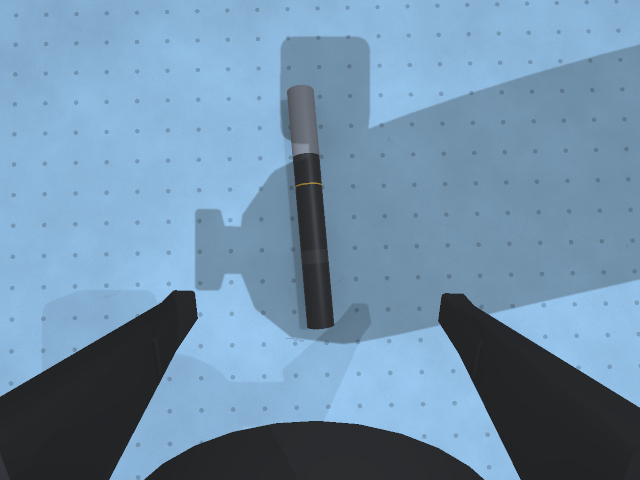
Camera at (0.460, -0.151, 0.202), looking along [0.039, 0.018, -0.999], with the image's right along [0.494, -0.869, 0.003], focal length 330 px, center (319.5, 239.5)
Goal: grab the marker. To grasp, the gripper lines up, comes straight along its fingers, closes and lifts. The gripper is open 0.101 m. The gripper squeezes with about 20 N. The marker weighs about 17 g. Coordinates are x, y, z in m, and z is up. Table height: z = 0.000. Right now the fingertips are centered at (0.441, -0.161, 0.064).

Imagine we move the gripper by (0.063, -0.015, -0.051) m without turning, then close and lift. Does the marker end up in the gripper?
No
